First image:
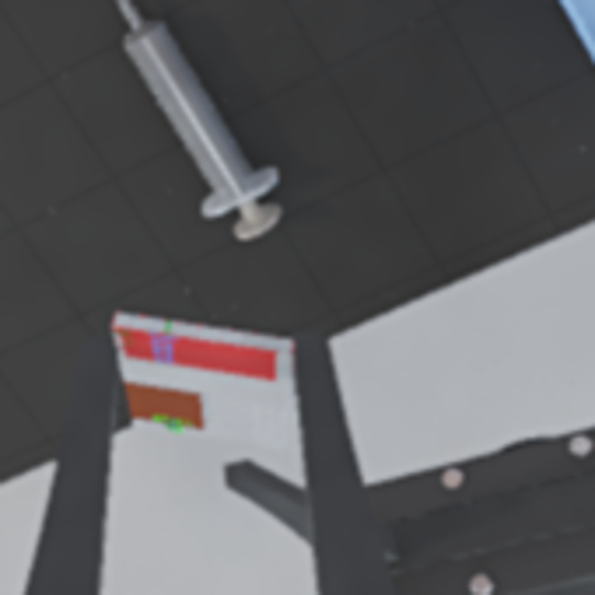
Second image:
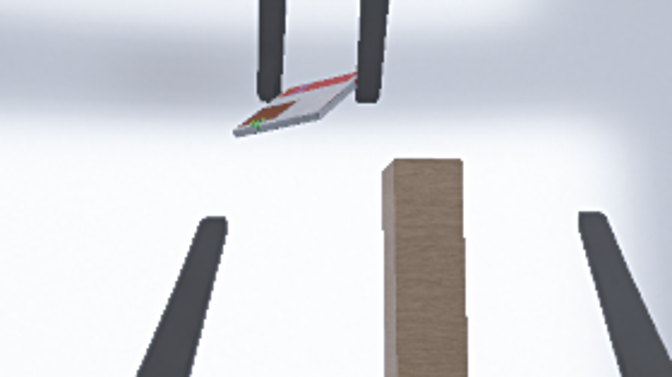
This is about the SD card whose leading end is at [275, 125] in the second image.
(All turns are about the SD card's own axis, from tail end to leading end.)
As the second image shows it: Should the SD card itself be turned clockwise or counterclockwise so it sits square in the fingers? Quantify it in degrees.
clockwise, 12 degrees
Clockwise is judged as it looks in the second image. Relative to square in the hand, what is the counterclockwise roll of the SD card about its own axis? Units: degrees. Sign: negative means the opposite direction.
12
